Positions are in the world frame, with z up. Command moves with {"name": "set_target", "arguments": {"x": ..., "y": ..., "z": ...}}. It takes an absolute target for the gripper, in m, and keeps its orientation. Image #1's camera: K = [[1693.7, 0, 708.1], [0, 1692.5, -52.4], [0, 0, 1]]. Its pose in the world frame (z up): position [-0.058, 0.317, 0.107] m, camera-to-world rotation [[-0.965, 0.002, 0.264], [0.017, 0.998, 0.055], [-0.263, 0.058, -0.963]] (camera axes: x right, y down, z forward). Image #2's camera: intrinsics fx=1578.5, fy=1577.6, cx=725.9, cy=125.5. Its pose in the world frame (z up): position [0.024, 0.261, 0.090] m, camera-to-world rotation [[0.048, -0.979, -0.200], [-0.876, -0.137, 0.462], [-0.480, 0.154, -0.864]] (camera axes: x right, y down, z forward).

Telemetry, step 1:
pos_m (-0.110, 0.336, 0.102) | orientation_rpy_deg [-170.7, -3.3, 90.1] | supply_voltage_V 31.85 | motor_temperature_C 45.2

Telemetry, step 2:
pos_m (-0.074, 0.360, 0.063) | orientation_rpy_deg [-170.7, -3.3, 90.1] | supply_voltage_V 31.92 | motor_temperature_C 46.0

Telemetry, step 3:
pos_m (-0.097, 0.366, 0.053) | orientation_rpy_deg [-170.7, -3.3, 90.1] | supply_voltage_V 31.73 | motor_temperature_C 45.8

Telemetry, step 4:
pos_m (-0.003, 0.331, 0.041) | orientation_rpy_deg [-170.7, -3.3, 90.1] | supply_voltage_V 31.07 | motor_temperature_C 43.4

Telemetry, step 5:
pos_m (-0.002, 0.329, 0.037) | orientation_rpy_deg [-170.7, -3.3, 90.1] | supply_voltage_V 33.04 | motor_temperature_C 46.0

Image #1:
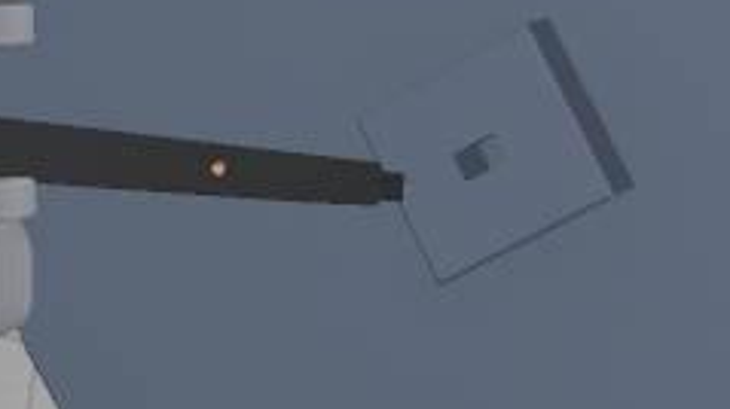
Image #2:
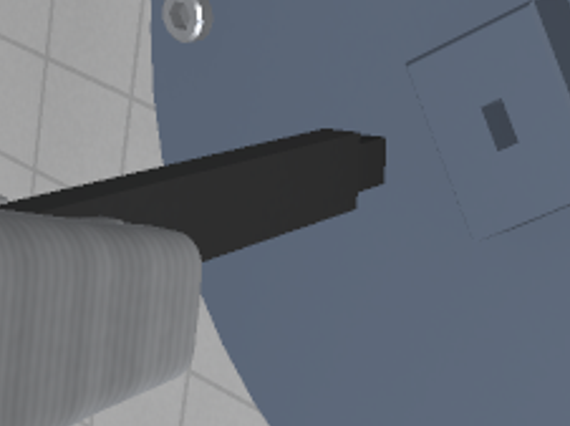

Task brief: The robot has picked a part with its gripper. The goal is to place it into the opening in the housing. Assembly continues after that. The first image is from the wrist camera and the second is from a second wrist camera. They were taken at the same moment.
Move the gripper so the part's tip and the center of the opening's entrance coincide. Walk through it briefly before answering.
Now at (-0.002, 0.329, 0.037)
Move by (0.000, 0.001, -0.017)
x: -0.002 + 0.000 = -0.002
y: 0.329 + 0.001 = 0.330
z: 0.037 - 0.017 = 0.020
Final answer: {"name": "set_target", "arguments": {"x": -0.002, "y": 0.330, "z": 0.020}}
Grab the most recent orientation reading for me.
[-170.7, -3.3, 90.1]
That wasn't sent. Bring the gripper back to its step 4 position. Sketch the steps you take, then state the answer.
Now at (-0.002, 0.329, 0.037)
Move by (-0.001, 0.002, 0.004)
x: -0.002 - 0.001 = -0.003
y: 0.329 + 0.002 = 0.331
z: 0.037 + 0.004 = 0.041
Final answer: {"name": "set_target", "arguments": {"x": -0.003, "y": 0.331, "z": 0.041}}
